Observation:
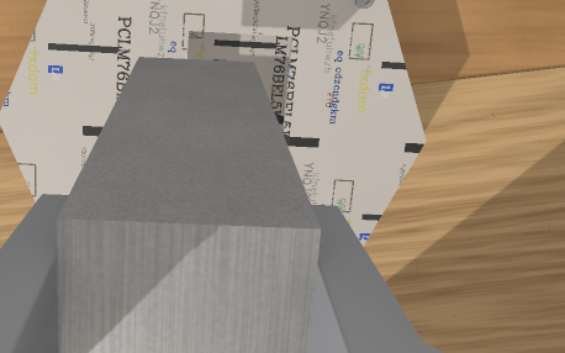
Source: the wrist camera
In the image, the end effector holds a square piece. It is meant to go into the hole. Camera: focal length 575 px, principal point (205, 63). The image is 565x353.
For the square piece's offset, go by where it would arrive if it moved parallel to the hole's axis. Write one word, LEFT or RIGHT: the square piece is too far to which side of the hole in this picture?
LEFT
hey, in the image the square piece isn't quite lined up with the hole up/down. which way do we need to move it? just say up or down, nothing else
down
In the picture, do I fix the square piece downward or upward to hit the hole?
Fix it downward in the picture.
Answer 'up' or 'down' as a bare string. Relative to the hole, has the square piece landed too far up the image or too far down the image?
up
